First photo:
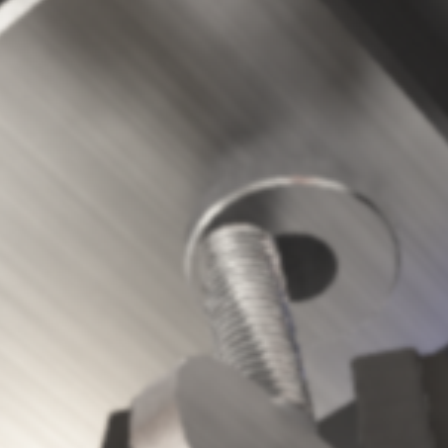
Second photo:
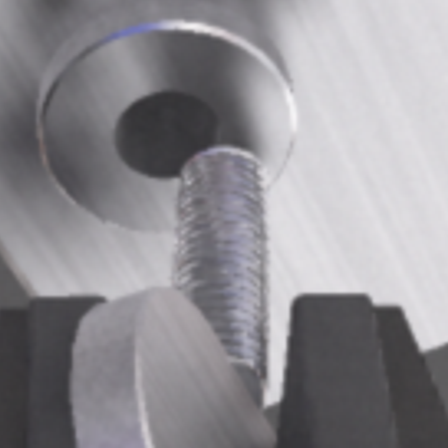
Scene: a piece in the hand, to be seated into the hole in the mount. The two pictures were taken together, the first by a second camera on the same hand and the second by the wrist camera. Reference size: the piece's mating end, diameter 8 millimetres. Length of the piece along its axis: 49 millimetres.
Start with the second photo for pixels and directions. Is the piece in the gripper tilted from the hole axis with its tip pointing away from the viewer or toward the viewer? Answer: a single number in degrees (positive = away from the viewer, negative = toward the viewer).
1
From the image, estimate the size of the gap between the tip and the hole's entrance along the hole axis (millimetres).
1
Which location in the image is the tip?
[224, 181]
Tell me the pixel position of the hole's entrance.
[167, 136]
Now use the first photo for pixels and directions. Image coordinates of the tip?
[237, 254]
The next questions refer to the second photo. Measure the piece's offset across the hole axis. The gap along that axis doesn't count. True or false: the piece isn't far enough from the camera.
False
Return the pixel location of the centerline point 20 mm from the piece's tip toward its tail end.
[217, 339]
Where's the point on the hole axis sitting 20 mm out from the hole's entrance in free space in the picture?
[177, 292]
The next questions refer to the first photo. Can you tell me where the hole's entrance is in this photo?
[293, 268]
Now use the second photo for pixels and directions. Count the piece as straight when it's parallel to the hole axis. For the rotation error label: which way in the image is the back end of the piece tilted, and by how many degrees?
Left, 5°
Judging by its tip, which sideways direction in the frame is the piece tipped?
Right
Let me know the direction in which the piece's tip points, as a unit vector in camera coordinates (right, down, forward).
[0.09, -0.71, 0.70]
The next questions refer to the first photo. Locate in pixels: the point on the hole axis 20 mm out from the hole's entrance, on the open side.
[305, 403]
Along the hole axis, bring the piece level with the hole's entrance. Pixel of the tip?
[237, 247]
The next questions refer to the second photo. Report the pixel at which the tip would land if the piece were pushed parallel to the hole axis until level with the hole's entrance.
[223, 173]
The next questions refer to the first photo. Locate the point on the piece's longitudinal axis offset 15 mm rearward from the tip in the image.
[256, 351]
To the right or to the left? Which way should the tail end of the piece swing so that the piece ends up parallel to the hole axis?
left
